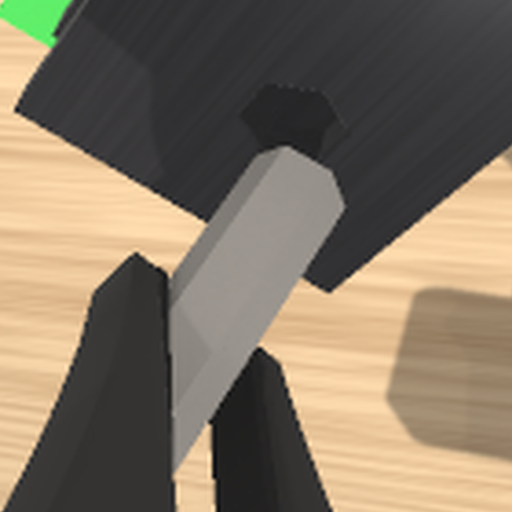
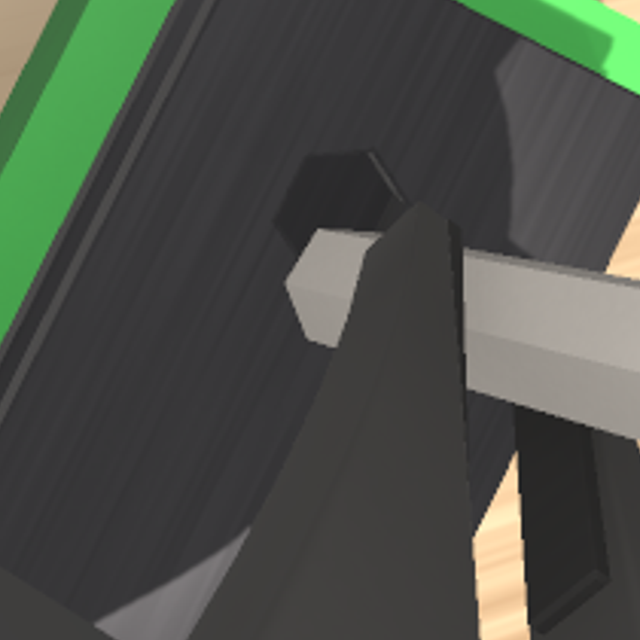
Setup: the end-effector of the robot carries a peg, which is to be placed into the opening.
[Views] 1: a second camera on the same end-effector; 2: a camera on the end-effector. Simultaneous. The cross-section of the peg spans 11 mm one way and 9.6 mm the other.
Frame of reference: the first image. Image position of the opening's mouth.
[292, 125]

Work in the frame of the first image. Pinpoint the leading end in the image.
[300, 181]

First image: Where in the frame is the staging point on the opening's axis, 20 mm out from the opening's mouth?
[255, 254]

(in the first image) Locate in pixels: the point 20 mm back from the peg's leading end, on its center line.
[204, 323]

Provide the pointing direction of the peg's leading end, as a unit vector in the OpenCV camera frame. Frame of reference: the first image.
[0.54, -0.66, 0.53]

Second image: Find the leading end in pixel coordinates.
[340, 284]

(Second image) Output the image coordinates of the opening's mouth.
[342, 213]

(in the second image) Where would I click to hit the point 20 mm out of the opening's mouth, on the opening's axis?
[395, 269]

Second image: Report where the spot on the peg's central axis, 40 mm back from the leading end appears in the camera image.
[628, 353]

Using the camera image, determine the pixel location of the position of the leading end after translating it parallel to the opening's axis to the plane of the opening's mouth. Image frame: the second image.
[312, 250]

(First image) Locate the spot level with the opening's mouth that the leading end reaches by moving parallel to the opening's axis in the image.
[319, 108]

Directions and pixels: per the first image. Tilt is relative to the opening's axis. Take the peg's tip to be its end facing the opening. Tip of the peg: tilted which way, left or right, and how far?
16° to the right

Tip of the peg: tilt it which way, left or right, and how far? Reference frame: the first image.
16° to the left

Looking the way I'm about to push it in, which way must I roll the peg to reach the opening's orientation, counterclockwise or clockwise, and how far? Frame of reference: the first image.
Counterclockwise, 12°.

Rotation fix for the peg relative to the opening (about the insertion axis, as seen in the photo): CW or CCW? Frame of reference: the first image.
CCW

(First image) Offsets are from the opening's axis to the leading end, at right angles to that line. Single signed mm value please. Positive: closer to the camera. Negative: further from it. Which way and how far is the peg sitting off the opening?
4

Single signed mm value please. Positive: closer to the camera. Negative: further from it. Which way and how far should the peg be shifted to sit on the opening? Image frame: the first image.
-4

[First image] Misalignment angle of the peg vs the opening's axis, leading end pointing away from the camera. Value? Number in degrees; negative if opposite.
-9

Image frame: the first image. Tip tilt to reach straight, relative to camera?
9° away from the camera.
